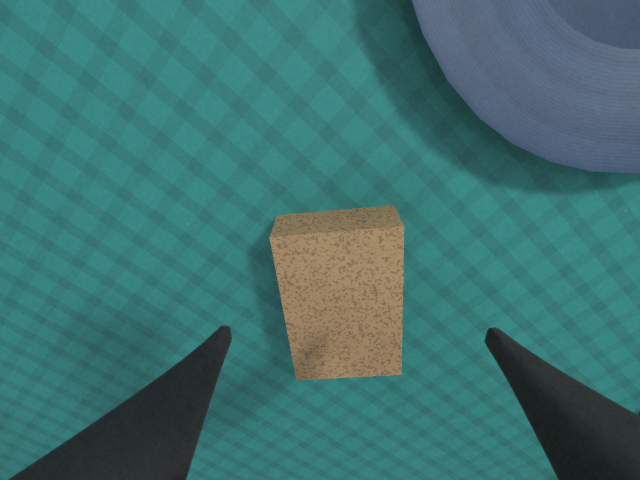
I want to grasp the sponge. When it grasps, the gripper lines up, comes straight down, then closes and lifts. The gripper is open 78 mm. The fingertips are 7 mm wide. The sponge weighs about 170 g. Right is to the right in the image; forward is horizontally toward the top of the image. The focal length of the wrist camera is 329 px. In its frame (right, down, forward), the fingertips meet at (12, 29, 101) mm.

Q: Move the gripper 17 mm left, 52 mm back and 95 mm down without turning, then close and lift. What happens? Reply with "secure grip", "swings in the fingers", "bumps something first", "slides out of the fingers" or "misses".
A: bumps something first

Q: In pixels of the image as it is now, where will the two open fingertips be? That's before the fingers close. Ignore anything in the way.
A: (253, 290) and (376, 291)
